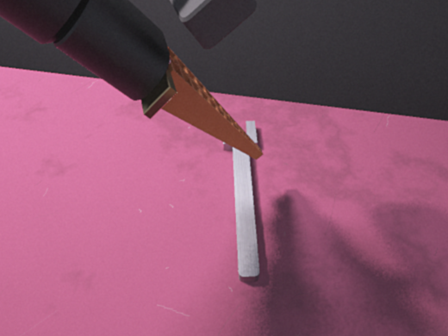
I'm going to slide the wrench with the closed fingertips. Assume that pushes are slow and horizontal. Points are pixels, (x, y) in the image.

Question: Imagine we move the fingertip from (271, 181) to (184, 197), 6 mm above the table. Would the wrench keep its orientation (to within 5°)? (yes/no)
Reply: no
